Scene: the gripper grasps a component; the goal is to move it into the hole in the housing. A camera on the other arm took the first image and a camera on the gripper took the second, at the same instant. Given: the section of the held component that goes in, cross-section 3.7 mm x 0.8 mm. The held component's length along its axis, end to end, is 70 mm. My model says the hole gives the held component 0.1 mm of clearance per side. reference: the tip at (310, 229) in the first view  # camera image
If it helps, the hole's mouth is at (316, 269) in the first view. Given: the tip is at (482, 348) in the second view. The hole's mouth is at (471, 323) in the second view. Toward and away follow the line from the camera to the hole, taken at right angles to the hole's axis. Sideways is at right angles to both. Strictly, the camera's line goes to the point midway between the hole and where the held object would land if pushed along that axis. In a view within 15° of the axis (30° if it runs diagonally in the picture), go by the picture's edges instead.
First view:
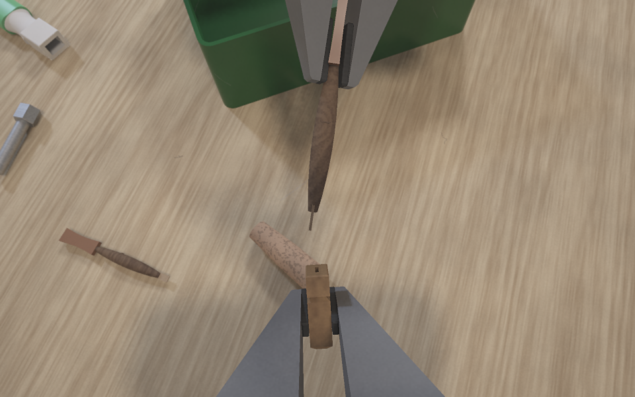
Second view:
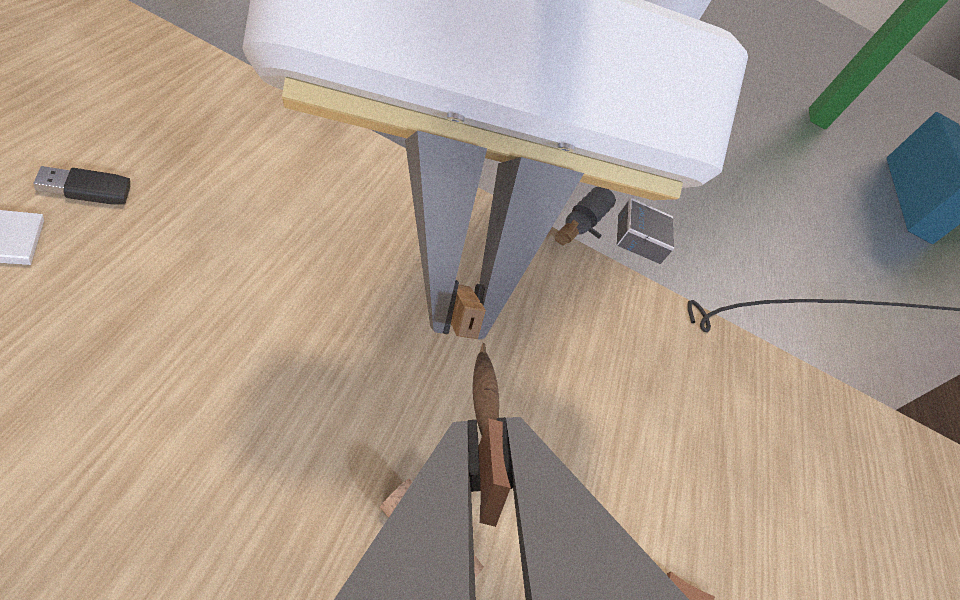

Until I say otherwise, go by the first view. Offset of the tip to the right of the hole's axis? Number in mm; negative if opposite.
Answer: -1.2
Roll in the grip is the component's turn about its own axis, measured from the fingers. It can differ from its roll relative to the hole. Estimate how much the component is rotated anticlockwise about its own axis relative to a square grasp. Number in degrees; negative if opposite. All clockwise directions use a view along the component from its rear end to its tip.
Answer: -21
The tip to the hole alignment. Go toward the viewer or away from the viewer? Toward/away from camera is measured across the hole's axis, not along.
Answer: toward
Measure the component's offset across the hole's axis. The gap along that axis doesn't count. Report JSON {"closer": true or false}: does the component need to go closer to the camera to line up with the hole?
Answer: {"closer": true}
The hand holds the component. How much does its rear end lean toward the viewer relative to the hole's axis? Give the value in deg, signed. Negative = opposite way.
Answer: -1
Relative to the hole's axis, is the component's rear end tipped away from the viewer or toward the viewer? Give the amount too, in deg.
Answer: 1 degree away
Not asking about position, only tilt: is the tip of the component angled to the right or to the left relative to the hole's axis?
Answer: left
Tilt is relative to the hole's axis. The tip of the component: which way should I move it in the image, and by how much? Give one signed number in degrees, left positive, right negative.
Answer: -11°
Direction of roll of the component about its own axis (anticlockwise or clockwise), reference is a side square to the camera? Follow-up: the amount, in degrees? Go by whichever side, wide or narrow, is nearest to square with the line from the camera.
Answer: Can't tell exactly from this view: somewhere between 28 degrees clockwise and 9 degrees anticlockwise. A closer look or another angle would help.
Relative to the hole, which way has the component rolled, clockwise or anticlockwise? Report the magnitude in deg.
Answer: 3 degrees clockwise
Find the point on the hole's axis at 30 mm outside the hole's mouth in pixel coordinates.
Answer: (310, 169)
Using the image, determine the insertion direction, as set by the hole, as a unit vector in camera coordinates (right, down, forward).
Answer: [0.06, 0.98, 0.19]
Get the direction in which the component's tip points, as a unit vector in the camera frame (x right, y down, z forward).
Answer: [-0.14, 0.97, 0.17]
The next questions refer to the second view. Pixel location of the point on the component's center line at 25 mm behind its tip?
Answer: (485, 388)
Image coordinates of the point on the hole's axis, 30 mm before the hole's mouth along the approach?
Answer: (496, 368)
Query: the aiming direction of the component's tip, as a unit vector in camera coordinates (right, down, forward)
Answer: [-0.03, -0.31, 0.95]
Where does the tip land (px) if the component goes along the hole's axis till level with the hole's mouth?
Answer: (473, 332)
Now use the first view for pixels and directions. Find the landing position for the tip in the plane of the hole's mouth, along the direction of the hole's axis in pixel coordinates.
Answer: (312, 266)
